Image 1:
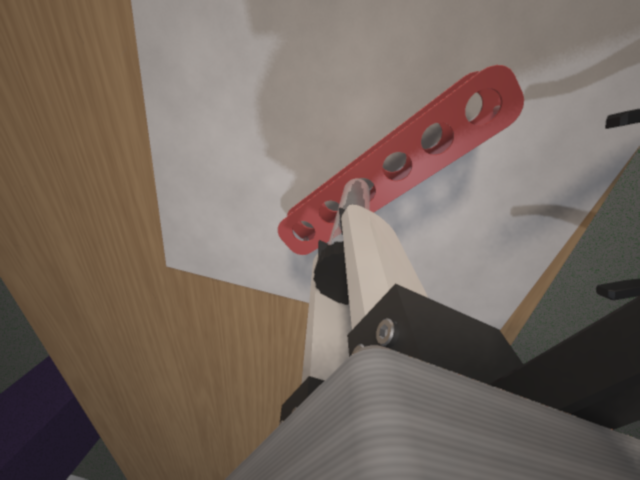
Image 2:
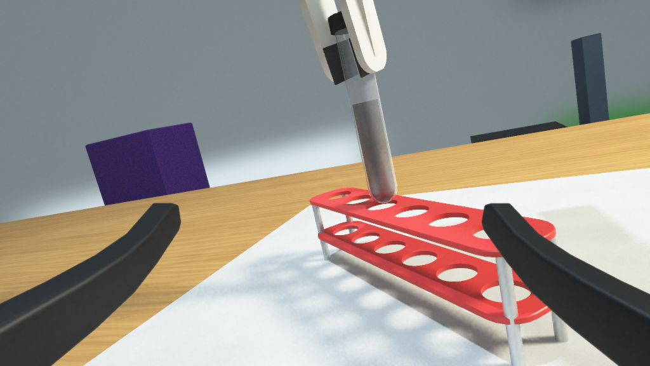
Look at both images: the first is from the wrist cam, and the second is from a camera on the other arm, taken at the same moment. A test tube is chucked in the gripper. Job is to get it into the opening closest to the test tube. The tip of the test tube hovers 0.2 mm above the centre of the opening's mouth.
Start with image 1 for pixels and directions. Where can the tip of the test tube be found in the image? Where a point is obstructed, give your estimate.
(356, 188)
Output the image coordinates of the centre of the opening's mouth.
(362, 191)
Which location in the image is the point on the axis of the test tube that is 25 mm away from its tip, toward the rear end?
(355, 199)
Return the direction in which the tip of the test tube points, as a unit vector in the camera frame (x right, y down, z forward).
[0.16, -0.46, 0.87]
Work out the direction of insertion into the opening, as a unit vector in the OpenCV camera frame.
[0.16, -0.46, 0.88]
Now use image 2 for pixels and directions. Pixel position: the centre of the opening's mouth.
(381, 204)
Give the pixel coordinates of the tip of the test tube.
(385, 202)
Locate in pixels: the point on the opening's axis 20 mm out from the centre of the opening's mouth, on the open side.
(374, 172)
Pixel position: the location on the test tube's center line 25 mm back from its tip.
(377, 162)
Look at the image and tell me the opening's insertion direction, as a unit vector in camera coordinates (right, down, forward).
[0.22, 0.96, 0.18]
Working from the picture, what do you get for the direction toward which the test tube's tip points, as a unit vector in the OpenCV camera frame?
[0.22, 0.96, 0.17]
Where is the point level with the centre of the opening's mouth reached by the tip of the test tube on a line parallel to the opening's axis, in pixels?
(385, 202)
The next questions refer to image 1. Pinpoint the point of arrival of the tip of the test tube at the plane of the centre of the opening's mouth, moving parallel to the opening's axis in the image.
(356, 188)
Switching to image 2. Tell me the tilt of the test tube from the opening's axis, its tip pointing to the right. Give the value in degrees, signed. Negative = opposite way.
0
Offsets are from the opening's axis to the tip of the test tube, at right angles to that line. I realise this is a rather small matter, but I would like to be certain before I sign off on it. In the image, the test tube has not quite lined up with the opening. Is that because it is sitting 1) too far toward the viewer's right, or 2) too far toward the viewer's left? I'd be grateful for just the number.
1
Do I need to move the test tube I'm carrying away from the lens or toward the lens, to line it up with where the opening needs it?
I need to move it toward the lens.
